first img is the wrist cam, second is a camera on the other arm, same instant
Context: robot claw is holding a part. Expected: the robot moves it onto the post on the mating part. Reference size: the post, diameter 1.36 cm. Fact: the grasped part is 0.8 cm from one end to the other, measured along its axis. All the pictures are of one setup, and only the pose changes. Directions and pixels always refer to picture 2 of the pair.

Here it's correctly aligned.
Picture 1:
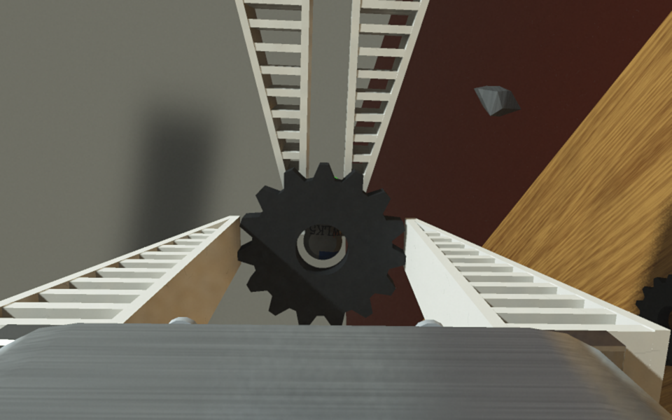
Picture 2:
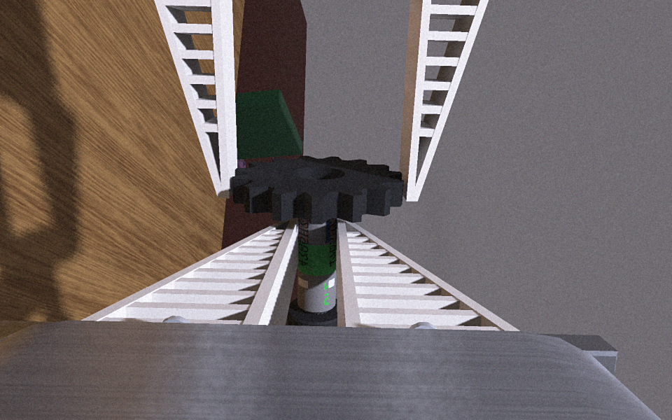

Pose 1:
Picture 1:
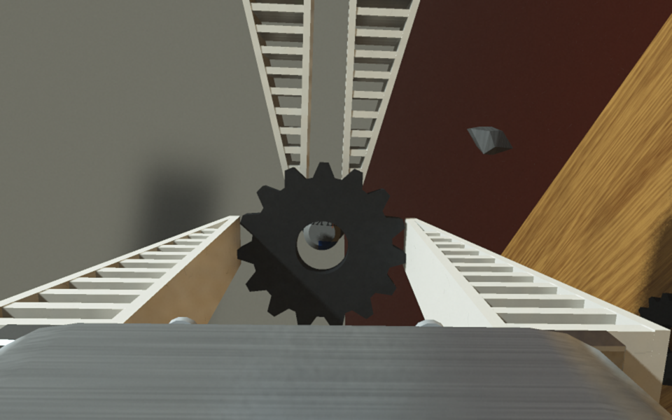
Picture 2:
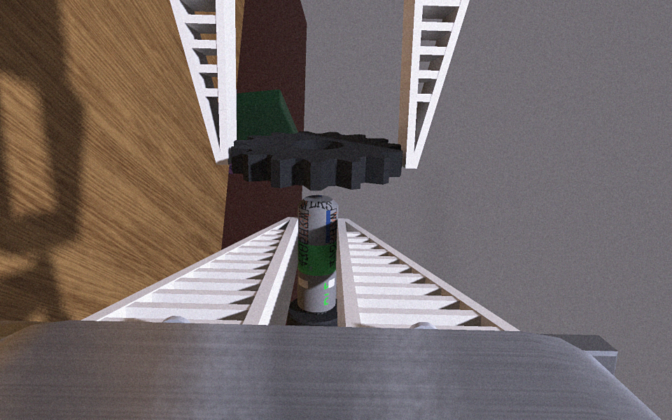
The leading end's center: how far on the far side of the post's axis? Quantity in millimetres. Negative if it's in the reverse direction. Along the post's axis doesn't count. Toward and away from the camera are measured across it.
2.7
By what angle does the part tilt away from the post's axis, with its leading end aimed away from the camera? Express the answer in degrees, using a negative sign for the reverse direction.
0
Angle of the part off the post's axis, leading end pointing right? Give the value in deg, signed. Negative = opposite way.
0
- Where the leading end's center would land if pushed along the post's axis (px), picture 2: [316, 196]
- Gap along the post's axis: 9.9 mm
